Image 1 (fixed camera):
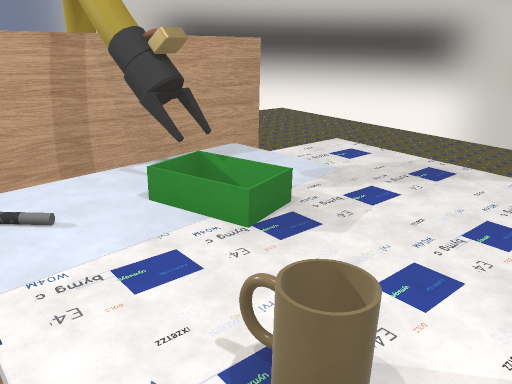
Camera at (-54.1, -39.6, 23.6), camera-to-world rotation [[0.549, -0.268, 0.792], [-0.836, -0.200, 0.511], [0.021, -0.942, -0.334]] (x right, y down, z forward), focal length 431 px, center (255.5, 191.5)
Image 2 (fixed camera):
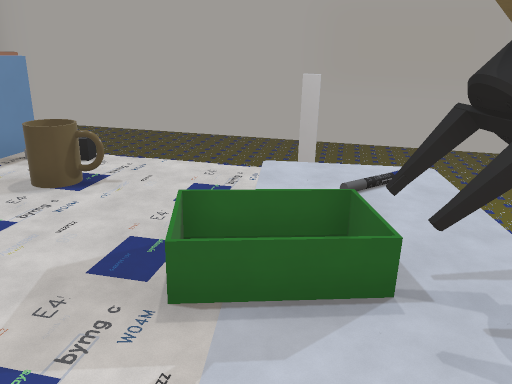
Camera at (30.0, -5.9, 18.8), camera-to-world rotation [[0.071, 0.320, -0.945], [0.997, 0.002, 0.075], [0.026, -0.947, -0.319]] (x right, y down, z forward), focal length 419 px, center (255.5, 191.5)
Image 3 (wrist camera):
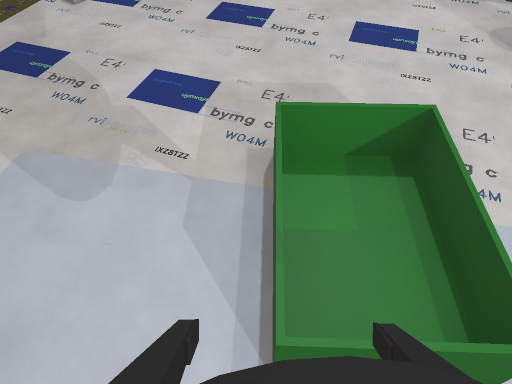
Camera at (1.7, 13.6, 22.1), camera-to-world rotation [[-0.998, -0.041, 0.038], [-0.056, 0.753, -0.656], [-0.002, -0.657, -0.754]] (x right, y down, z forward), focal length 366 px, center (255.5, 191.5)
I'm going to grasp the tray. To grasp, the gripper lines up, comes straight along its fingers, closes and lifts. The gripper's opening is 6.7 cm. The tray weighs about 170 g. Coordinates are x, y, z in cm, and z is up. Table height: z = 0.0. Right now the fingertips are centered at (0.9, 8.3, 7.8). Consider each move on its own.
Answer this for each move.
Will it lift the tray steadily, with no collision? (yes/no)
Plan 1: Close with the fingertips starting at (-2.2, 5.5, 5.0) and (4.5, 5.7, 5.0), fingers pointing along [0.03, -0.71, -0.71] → yes
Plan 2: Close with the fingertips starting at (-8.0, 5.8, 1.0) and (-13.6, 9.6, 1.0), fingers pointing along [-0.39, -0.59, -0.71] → no
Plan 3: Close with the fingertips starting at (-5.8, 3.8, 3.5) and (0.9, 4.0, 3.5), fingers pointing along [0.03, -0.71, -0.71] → no
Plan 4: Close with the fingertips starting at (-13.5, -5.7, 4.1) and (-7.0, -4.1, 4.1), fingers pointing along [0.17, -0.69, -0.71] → yes
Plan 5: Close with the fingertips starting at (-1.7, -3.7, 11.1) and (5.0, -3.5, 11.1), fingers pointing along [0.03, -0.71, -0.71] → no
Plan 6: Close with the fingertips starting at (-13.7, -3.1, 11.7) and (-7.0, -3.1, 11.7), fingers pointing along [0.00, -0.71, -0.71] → no
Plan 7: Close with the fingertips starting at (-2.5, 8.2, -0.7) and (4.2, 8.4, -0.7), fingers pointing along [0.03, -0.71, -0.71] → no
